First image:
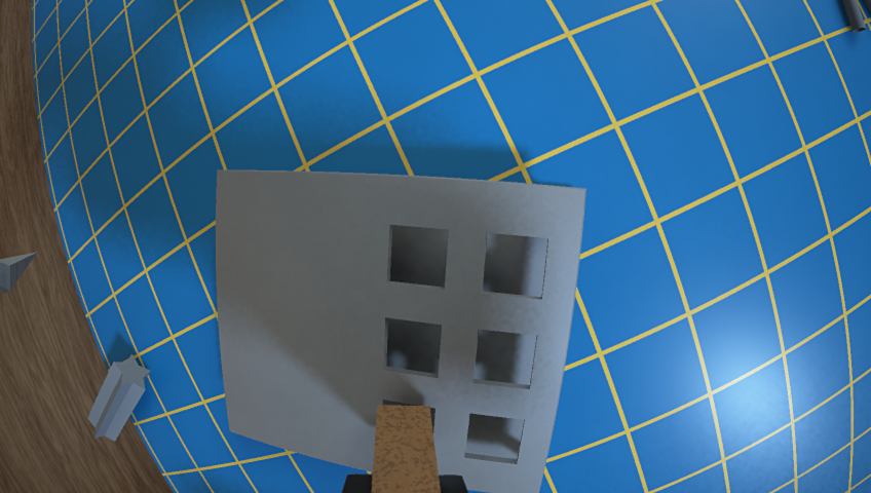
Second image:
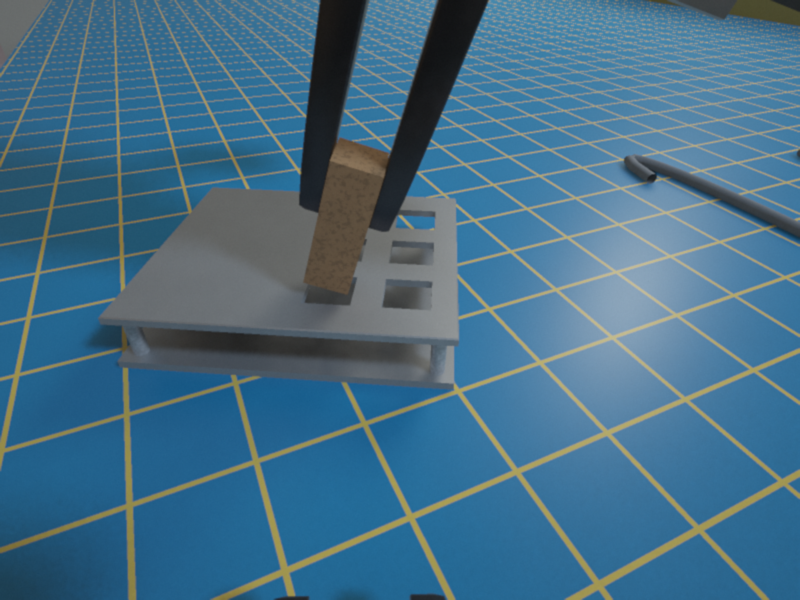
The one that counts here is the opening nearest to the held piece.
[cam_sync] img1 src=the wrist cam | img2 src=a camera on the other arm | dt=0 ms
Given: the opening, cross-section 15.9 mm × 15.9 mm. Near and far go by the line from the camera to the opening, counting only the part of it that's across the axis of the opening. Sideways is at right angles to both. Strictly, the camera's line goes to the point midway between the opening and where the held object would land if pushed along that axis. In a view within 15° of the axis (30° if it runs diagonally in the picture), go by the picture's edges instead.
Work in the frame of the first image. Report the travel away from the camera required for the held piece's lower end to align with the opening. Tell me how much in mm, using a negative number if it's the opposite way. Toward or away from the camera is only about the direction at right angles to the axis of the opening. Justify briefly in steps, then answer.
The first image: leading end at x=403, y=426, opening at x=407, y=426
The second image: leading end at x=329, y=274, opening at x=330, y=289
Let g be the gap along the axis, d the offset away from the first image's camera, and s the offset to the right in the first image
s ≈ -1.3 mm
In the first image it looks 0.5 mm out along the axis: 0.56 g + 0.83 d + 0.01 s = 0.5
In the second image it looks 5.0 mm out along the axis: 0.81 g - 0.48 d - 0.33 s = 5.0
Solving: g = 4.3 mm, d = -2.3 mm
Answer: 2.3

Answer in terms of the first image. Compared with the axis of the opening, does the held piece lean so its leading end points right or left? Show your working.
Leading end at x=403, y=426
20 mm back along its center line: x=404, y=472
If it were straight, that would be at x=381, y=464
The difference has a component of 23.5 px right
At about 4.05 px/mm, that's 23.5 / 4.05 = 5.8 mm
Its back end leans asin(5.8 / 20) = 17° that way, so its leading end points left
Answer: left

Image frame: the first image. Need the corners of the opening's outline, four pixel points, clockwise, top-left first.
x=382, y=399, x=435, y=408, x=432, y=452, x=381, y=443

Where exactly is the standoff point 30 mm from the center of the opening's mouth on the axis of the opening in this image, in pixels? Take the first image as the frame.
x=375, y=486

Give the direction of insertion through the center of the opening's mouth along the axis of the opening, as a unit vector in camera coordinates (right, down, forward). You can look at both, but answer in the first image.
[0.20, -0.12, 0.97]

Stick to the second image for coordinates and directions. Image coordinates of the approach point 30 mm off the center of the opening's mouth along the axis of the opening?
x=322, y=207

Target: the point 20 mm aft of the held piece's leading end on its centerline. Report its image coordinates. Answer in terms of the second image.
x=342, y=226

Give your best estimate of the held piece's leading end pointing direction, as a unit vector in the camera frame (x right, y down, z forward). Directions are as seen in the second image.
[-0.29, 0.70, 0.66]

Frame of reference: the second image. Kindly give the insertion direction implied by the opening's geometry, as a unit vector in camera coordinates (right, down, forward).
[-0.01, 0.80, 0.61]

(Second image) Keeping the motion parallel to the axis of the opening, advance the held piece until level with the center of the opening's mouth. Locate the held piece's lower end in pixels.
x=330, y=284

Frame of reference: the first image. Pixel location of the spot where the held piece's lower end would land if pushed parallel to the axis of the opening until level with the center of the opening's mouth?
x=406, y=419
